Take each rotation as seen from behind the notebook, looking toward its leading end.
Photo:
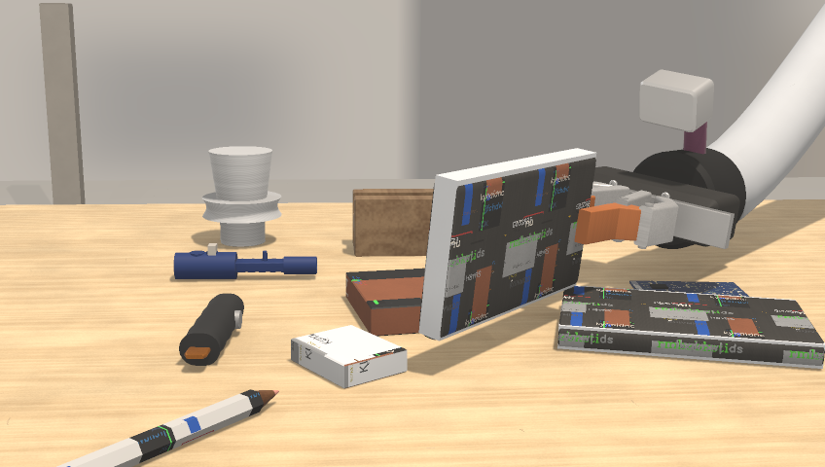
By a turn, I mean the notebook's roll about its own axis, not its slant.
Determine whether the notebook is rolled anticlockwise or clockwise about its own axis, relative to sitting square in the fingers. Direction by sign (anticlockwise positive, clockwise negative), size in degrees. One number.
1
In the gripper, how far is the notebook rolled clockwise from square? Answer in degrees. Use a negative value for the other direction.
-1
